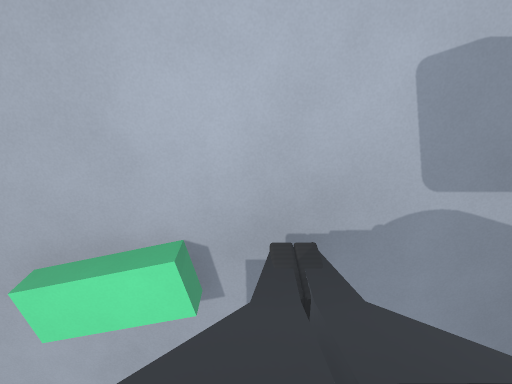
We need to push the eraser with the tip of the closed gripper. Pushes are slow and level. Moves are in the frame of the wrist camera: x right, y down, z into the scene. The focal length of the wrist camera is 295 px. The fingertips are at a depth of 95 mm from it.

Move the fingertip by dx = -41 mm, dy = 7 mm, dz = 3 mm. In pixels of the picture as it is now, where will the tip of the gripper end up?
(167, 280)

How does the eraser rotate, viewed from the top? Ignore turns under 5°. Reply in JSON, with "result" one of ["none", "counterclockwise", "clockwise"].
{"result": "none"}
